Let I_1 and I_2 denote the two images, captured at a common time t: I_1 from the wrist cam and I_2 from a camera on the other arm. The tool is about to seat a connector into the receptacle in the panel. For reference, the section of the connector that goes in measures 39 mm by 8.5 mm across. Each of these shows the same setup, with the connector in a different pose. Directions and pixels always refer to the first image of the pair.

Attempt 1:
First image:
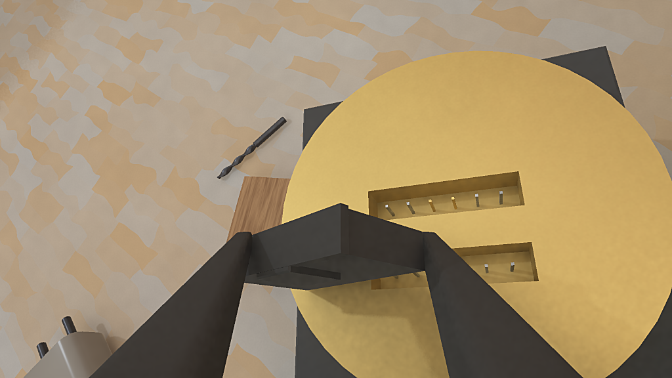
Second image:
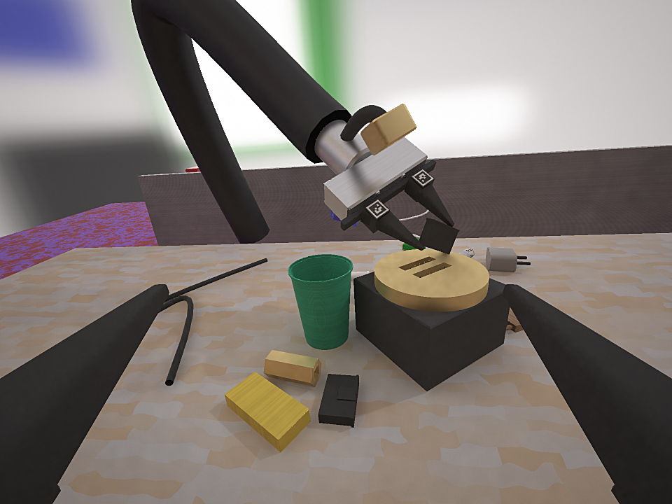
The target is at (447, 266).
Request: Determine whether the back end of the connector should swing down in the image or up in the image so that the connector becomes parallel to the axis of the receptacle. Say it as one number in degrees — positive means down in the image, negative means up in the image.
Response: -0.2

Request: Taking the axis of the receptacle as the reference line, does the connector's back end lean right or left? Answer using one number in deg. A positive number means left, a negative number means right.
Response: 26.8

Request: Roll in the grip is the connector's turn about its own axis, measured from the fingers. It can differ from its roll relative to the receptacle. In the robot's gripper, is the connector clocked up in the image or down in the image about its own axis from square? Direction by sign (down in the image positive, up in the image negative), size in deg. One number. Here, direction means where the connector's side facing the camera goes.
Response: -0.2

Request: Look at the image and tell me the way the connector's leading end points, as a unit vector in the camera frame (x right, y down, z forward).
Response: [0.73, 0.25, 0.63]

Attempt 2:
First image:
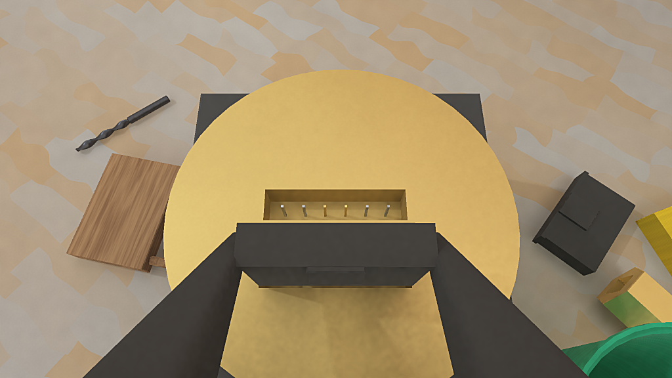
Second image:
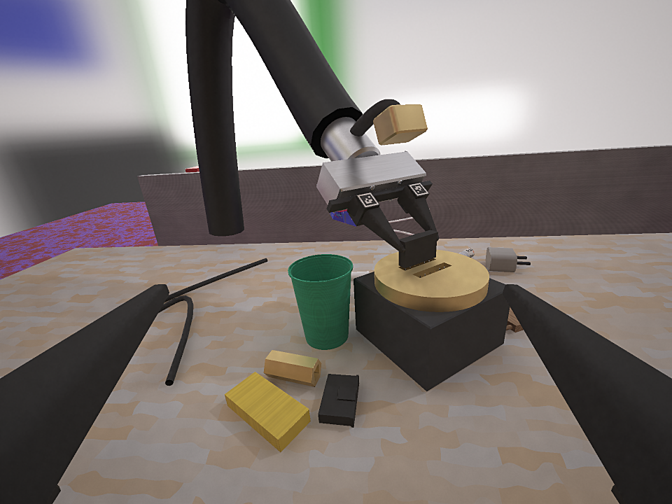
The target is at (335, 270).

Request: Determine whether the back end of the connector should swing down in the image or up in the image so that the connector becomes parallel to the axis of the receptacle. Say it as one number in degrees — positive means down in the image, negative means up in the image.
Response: 0.0

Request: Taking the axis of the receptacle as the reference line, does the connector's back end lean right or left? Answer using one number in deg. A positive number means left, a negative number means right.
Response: -0.2

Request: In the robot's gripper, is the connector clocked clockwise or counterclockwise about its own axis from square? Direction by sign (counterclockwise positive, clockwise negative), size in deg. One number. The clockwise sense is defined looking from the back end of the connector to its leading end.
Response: 0.0

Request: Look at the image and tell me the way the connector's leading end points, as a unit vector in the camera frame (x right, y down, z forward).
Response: [0.00, 0.38, 0.93]

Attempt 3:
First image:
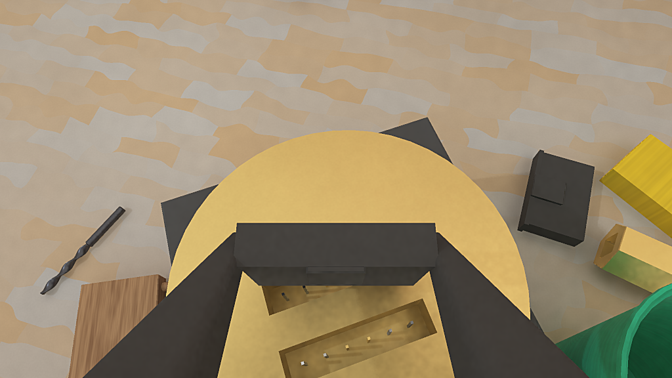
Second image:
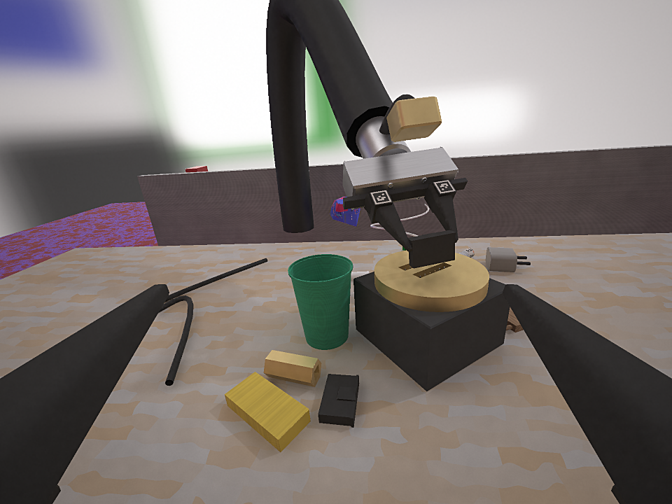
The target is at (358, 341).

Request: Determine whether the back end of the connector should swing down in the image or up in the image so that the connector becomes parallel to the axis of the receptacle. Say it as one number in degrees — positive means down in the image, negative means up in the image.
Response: -3.1

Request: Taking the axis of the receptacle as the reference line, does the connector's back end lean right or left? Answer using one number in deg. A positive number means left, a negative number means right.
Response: -2.8

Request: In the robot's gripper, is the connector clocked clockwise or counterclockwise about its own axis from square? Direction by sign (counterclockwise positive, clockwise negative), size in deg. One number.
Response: 0.0

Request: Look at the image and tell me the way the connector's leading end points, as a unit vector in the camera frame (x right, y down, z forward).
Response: [0.00, 0.38, 0.93]

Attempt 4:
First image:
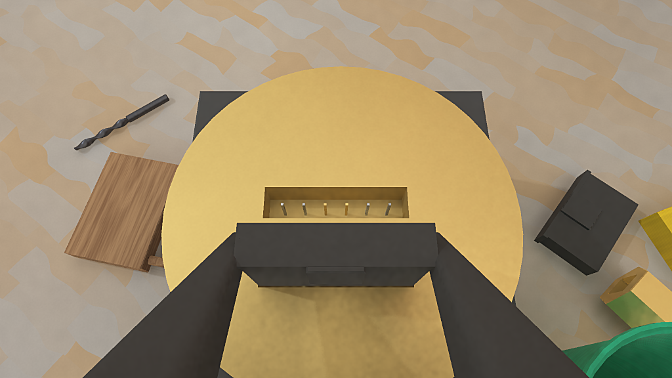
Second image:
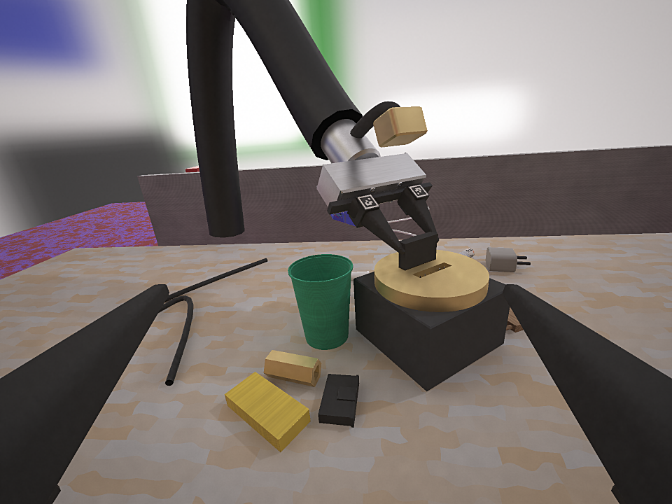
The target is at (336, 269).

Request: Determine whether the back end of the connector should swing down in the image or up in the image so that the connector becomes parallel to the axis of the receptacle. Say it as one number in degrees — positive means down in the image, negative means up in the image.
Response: 0.0

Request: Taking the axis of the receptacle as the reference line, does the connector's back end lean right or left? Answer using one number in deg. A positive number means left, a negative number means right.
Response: 0.0

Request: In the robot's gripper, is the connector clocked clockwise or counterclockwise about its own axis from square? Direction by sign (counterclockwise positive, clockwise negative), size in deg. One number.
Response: 0.0

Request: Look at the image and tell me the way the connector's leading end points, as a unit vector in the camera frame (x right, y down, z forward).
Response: [0.00, 0.38, 0.93]

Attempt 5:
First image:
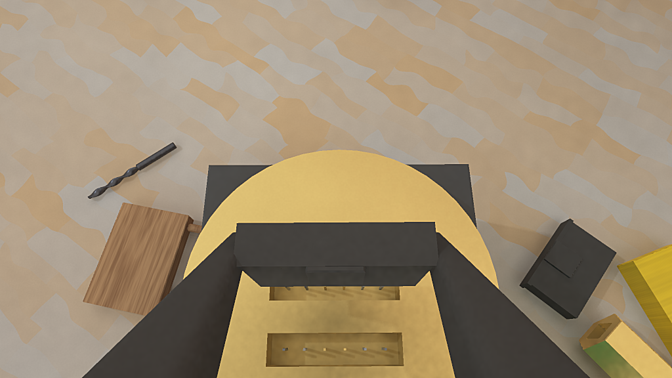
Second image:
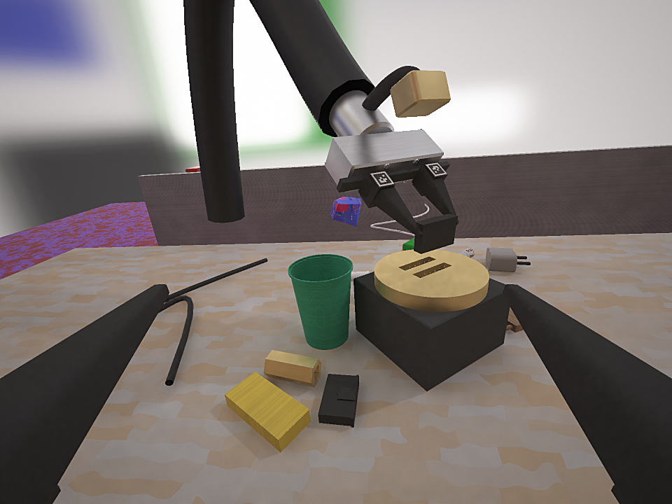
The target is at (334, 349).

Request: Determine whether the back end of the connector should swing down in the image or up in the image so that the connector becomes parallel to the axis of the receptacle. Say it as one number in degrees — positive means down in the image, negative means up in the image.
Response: 2.2

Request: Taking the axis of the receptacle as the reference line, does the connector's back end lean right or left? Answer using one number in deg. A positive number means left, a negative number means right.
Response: 1.2

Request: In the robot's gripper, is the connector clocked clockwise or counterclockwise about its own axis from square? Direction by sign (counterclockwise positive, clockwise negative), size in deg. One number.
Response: 0.0

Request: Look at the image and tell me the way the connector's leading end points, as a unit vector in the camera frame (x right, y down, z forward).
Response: [0.02, 0.39, 0.92]
